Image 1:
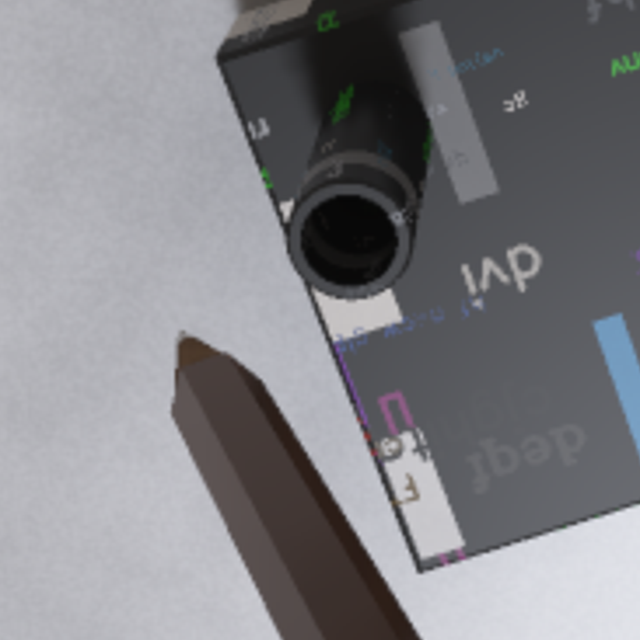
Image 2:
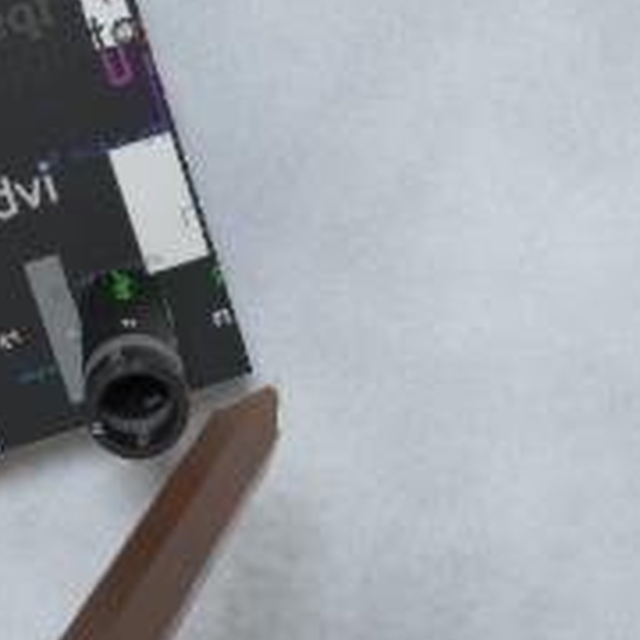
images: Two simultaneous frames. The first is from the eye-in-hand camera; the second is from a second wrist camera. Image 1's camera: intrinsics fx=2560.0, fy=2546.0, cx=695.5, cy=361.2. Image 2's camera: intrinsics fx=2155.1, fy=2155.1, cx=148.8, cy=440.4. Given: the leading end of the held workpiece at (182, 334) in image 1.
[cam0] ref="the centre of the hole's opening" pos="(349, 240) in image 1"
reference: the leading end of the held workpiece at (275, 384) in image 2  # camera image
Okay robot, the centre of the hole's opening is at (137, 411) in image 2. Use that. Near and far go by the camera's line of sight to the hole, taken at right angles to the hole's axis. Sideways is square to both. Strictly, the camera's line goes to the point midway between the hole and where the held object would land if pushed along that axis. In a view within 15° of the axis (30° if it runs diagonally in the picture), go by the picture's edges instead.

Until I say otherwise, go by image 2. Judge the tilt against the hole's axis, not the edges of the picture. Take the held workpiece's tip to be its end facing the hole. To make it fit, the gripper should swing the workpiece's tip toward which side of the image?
Left
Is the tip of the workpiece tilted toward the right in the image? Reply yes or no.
yes
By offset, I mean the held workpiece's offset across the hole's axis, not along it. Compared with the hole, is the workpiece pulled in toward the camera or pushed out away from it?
Pulled in
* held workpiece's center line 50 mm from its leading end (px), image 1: (296, 542)
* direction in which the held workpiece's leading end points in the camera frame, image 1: [-0.34, -0.30, 0.89]
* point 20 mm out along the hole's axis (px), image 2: (145, 474)
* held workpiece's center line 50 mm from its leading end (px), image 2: (161, 569)
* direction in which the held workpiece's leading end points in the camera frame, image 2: [0.24, -0.33, 0.91]
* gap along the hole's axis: 0.88 cm
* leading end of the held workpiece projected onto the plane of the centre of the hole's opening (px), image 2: (267, 359)
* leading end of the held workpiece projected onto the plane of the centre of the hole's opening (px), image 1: (195, 303)
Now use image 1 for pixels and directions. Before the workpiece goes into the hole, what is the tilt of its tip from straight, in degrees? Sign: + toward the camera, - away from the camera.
-7°
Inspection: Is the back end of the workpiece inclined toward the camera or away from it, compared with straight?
The back end is inclined 7° toward the camera.
